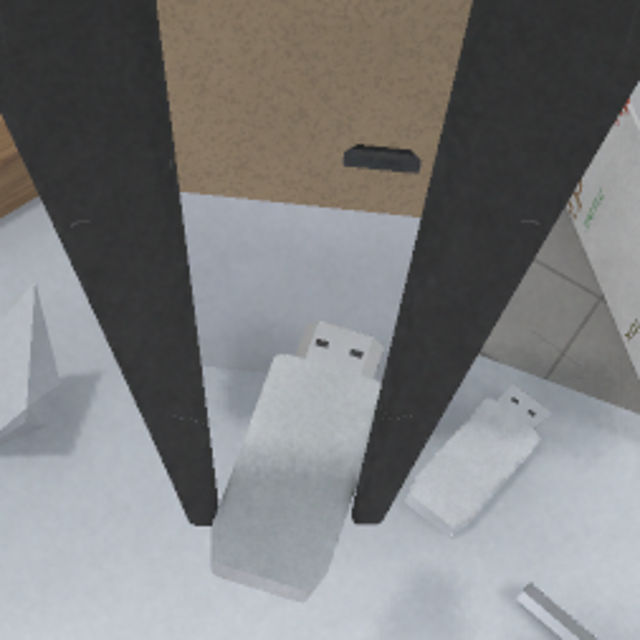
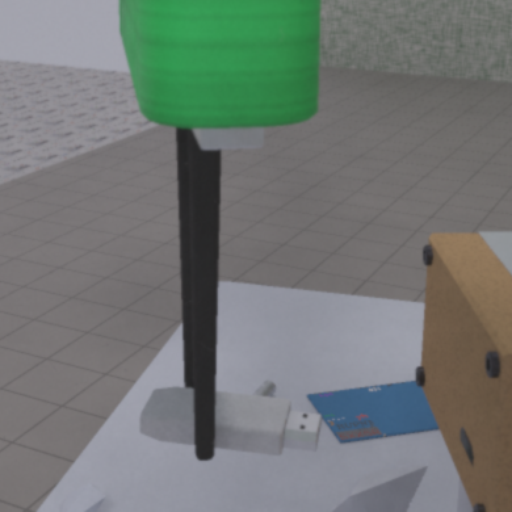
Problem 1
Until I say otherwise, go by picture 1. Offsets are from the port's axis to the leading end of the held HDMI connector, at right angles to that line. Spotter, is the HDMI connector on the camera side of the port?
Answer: Yes
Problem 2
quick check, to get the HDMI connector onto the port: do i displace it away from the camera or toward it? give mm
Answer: away from the camera, 2.2 mm
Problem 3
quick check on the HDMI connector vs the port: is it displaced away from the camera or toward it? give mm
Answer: toward the camera, 2.2 mm
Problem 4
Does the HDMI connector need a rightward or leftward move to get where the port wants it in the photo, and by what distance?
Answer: Rightward, 3.2 mm
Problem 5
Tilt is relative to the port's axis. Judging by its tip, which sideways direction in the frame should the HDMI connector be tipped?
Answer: Left
